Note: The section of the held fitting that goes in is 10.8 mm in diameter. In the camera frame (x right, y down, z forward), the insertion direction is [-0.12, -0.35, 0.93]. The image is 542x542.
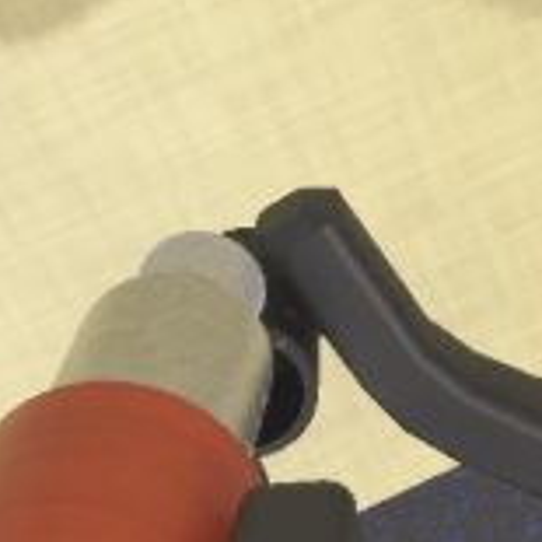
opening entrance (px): (240, 393)
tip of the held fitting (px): (202, 285)
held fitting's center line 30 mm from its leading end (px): (133, 471)
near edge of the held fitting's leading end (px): (209, 231)
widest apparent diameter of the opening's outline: 127 px
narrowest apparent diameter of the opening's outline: 112 px
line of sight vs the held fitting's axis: 28°
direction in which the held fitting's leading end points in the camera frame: [-0.02, -0.40, 0.91]
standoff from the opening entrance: 3.1 mm
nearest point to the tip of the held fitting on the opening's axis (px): (239, 409)
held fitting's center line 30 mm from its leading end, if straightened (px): (174, 449)
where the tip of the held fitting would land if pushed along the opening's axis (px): (205, 271)
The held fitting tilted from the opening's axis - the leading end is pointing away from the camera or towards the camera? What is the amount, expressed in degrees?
towards, 4°
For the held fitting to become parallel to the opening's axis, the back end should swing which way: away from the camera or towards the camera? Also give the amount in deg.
towards, 4°
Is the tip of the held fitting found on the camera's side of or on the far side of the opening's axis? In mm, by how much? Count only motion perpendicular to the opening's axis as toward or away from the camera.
camera's side, 11.3 mm
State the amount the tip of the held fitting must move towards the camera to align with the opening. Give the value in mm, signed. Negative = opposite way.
-11.3
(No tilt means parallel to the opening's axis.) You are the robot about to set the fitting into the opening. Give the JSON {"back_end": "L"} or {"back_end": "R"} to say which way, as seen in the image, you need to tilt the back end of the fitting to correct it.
{"back_end": "R"}
